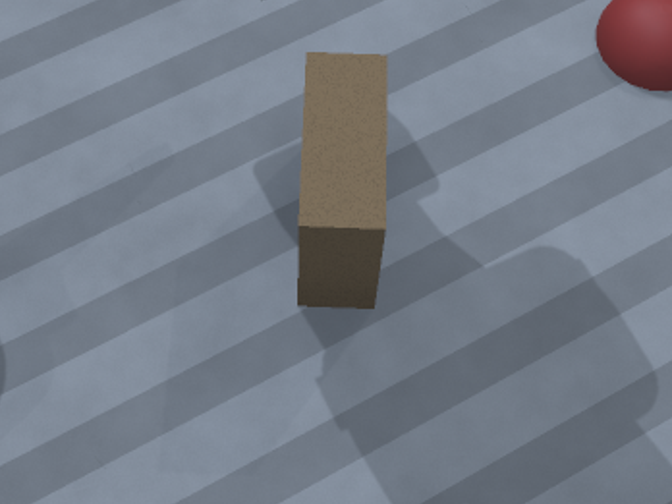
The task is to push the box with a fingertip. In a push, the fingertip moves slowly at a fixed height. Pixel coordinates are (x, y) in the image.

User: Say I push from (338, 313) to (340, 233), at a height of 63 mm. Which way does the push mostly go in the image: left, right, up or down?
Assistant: up

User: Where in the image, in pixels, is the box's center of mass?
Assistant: (341, 184)

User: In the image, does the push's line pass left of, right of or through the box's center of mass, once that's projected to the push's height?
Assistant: Through it

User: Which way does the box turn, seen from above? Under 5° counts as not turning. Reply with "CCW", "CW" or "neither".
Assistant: neither
